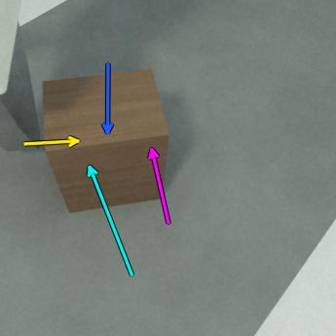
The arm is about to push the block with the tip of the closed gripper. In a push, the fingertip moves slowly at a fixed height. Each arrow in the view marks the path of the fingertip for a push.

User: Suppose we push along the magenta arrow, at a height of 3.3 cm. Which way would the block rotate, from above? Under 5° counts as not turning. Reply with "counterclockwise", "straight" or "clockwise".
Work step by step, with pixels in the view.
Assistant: The push goes from (168, 222) to (151, 149).
In the view, it goes mostly up.
The center of mass is at (107, 145).
The push's line passes right of the center of mass.
Pushing up, right of the center of mass, turns it counterclockwise.
Answer: counterclockwise
